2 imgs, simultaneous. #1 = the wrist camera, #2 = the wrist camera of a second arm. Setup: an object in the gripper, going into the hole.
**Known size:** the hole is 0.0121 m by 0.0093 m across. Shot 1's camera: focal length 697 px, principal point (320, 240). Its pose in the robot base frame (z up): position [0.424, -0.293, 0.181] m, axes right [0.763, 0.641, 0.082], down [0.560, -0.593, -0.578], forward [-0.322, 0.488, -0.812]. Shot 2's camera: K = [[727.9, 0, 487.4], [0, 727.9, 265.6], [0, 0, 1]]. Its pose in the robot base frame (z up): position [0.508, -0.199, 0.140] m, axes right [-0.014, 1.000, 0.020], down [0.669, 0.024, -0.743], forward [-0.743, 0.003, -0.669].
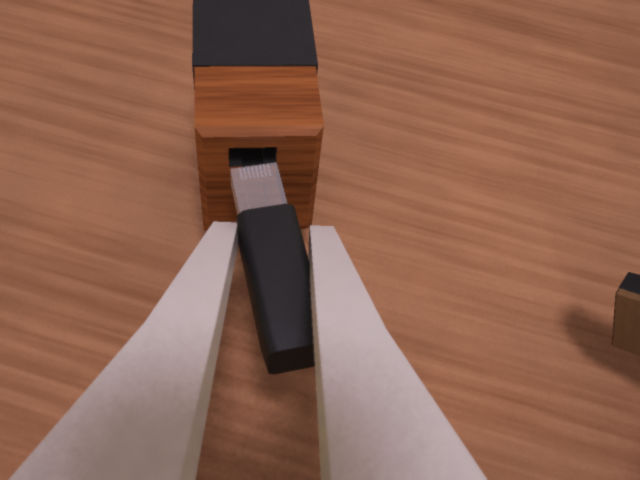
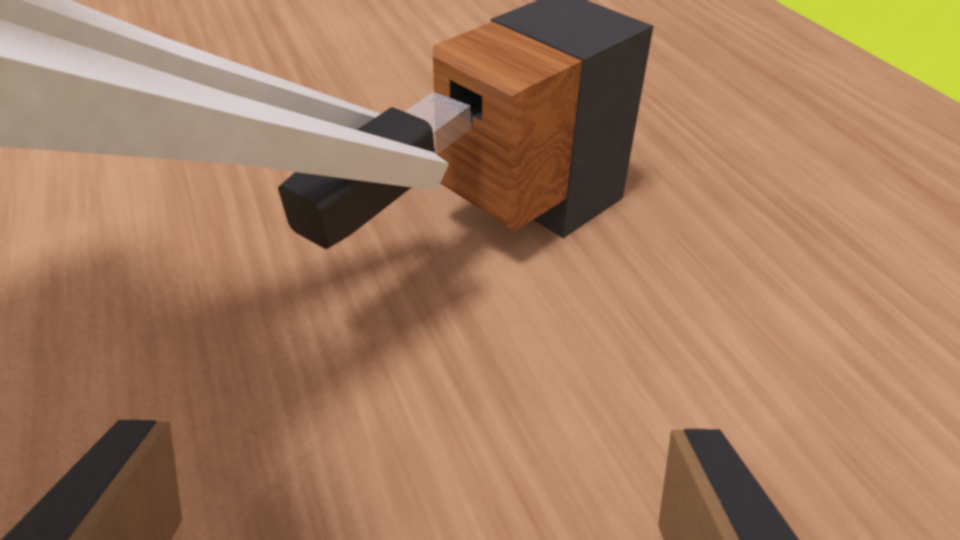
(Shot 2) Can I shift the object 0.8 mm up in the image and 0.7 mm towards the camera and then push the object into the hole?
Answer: Not yet. Tilt the object's back end 8 degrees up in the image and 4 degrees away from the camera, pivoting on its leading end. Then make that move, and slide it straight in.
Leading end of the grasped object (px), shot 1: (253, 173)
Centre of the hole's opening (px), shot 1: (252, 157)
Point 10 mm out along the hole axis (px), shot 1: (254, 187)
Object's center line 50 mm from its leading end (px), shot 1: (297, 356)
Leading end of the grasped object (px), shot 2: (452, 109)
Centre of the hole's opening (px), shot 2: (465, 100)
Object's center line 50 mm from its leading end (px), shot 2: (305, 216)
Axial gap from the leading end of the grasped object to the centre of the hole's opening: 4.4 mm
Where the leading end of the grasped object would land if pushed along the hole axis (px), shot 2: (465, 103)
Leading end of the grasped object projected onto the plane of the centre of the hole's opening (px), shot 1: (252, 159)
